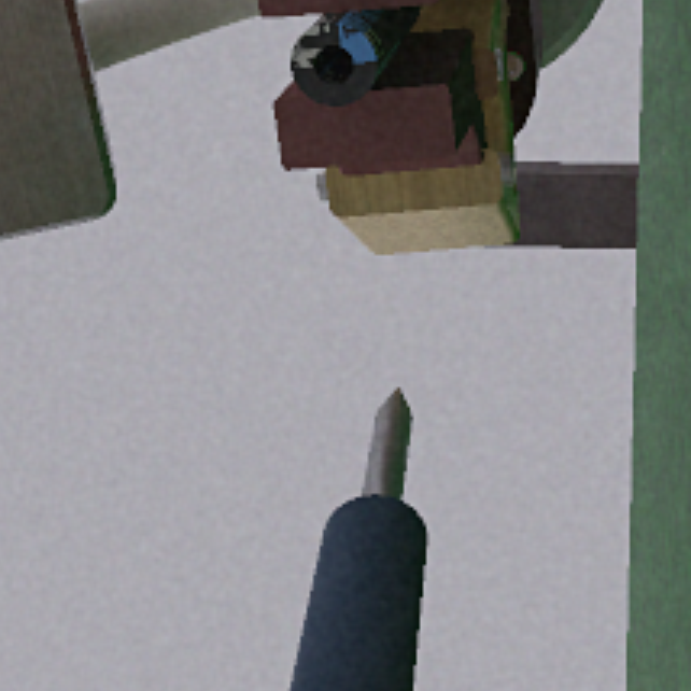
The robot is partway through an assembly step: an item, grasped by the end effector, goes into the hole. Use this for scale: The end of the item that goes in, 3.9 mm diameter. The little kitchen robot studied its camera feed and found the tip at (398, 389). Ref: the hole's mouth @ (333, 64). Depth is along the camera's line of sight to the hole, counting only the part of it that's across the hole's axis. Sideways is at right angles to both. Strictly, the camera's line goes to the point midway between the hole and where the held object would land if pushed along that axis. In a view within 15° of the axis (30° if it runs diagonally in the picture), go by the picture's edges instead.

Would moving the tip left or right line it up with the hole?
Left

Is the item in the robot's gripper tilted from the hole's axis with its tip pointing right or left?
Left

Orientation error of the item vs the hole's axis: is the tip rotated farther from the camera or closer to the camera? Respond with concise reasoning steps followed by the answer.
If it were straight, the item would be seen about 26° from end-on
It's seen about 30° from end-on
Its tail end leans 30 - 26 = 4° farther from the camera, so its tip points closer to the camera
Answer: Closer

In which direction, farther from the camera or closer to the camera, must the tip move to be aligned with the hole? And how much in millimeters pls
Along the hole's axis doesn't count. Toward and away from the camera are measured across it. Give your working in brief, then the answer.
Tip at (398, 389), hole at (333, 64)
Gap along the axis ≈ 6.7 mm
Pushed straight in, it lands at (406, 364)
Its miss has a component of 241.6 px farther from the camera
Scale that way ≈ 8.62 px/mm
Offset = 241.6 / 8.62 = 28.0 mm
Answer: Closer, 28.0 mm

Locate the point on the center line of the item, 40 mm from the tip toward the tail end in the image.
(359, 641)

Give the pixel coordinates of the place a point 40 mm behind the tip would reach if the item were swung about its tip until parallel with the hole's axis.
(332, 604)
